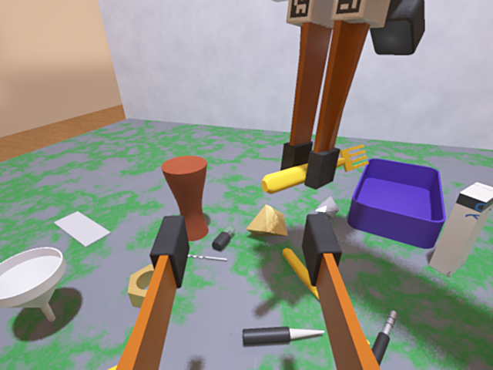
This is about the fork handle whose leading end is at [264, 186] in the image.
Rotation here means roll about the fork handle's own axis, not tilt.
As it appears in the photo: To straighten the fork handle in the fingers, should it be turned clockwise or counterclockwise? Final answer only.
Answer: Clockwise
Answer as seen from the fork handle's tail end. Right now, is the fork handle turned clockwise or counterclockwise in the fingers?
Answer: Clockwise
